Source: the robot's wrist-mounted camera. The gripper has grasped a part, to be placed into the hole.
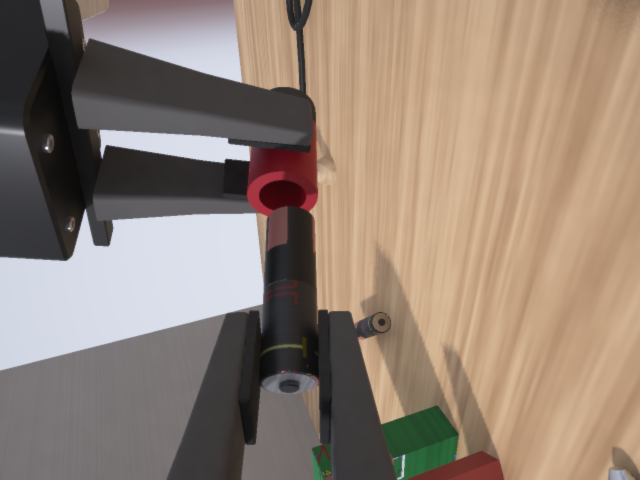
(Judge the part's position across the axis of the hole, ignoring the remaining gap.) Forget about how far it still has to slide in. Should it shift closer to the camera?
No
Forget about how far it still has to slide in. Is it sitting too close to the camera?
Yes
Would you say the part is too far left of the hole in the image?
No
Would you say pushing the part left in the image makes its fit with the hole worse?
No
